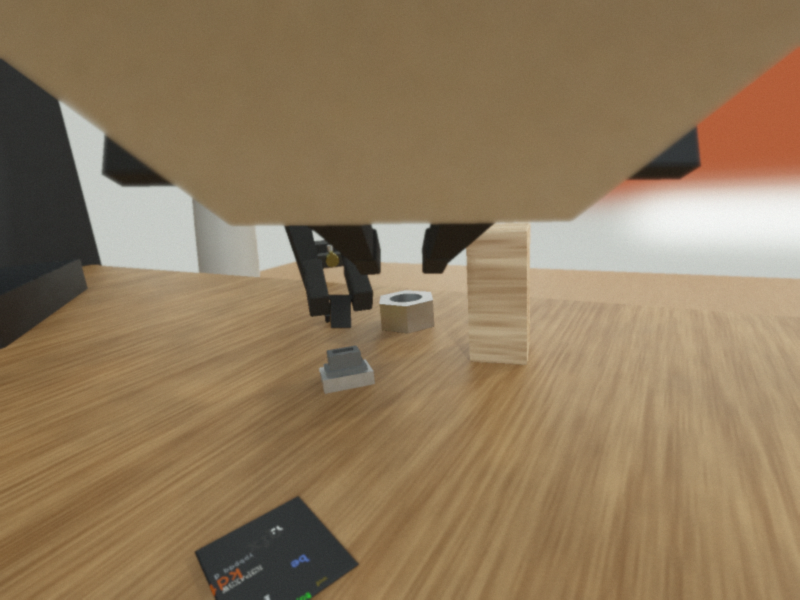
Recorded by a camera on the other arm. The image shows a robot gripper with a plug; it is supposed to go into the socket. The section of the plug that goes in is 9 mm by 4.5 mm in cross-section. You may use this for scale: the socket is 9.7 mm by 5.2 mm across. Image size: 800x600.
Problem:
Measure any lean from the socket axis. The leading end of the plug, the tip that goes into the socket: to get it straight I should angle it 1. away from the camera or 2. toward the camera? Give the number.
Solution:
1
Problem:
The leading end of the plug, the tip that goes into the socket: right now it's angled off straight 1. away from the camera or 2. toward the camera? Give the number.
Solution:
2
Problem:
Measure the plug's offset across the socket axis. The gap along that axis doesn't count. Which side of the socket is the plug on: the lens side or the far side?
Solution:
the lens side
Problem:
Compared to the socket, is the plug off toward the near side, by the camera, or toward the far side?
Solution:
Toward the near side, 2.8 mm.
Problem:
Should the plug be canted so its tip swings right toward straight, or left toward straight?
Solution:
Right
